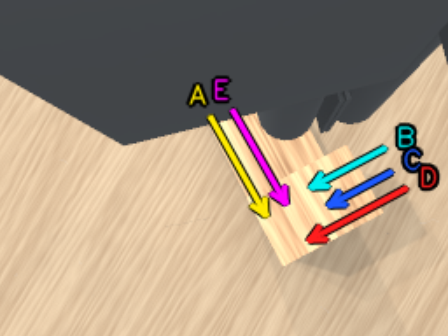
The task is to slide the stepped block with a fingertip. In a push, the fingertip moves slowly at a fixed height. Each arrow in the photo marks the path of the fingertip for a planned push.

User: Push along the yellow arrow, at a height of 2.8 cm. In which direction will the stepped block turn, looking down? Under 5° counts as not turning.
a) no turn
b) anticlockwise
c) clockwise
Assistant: b
